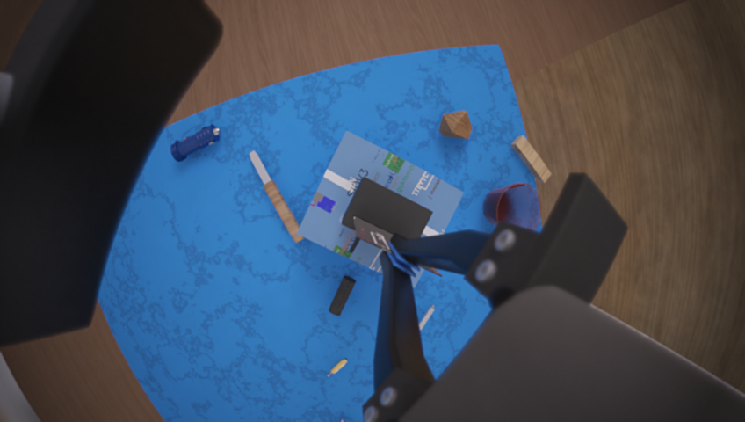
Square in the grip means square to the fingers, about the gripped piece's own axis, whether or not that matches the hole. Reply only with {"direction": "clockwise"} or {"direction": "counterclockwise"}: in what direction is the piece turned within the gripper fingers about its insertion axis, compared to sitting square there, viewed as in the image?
{"direction": "counterclockwise"}
